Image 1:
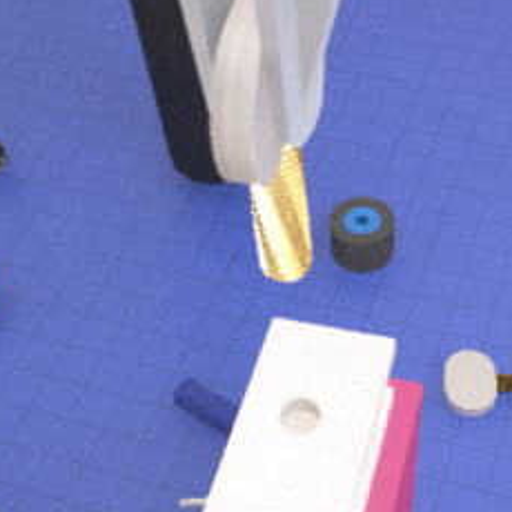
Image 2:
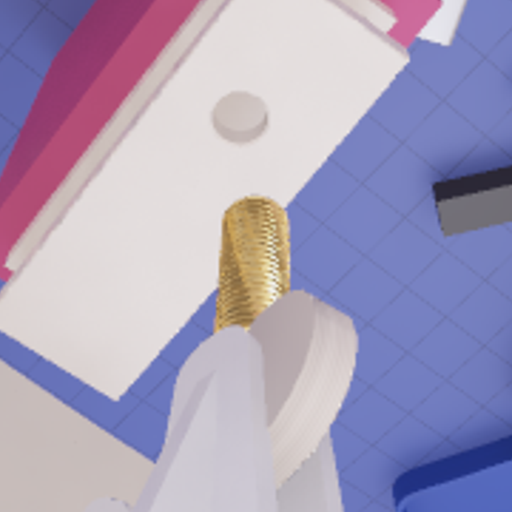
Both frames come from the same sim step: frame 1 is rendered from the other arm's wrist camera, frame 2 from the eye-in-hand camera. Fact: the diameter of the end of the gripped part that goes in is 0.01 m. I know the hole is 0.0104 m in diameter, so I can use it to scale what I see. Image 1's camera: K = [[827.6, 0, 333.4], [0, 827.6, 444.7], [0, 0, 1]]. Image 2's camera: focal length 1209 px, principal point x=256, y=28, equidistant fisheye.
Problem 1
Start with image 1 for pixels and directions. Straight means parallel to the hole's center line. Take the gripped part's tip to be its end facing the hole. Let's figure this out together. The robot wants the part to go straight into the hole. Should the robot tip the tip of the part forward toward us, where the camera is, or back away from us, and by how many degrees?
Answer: Forward toward us, 4 degrees.

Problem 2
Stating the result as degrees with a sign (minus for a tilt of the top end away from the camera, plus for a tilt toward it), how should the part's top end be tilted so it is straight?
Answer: -4°

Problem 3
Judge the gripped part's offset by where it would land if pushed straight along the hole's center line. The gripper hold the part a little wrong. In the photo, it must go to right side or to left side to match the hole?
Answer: Left side

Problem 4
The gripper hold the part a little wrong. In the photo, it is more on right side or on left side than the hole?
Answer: Right side

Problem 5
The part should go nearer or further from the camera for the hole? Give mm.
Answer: Nearer, 5 mm.

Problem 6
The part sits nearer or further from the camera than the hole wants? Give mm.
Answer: Further, 5 mm.

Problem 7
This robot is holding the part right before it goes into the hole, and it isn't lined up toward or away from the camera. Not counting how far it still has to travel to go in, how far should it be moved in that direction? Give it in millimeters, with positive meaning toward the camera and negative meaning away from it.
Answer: +5 mm
